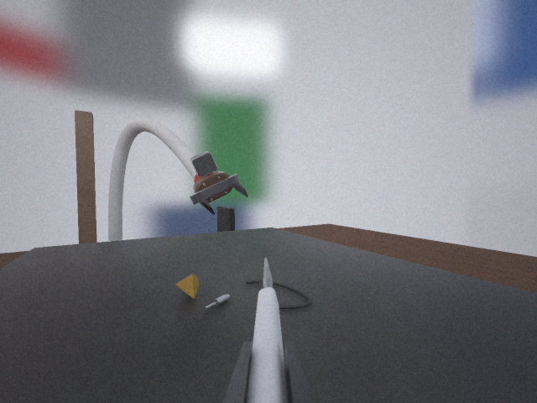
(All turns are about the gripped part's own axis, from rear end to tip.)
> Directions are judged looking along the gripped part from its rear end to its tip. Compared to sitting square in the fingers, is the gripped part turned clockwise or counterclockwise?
counterclockwise
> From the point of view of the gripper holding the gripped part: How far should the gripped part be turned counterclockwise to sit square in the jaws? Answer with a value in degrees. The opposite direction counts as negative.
-14
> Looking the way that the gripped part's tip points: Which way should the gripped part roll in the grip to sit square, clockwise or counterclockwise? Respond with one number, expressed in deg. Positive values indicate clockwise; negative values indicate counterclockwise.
+14
